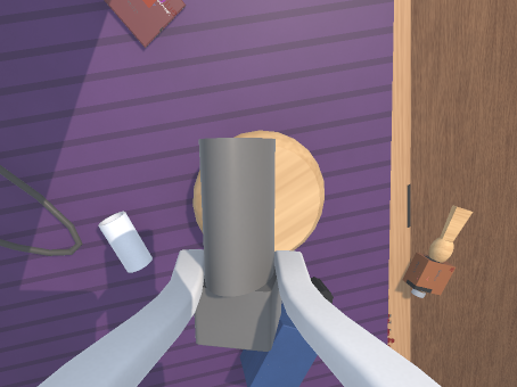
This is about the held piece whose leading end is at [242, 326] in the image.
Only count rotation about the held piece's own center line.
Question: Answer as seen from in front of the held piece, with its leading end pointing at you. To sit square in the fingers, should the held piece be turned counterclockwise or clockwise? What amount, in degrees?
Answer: 13 degrees clockwise
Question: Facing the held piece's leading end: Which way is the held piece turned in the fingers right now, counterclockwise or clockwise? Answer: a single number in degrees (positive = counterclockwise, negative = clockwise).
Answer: +13
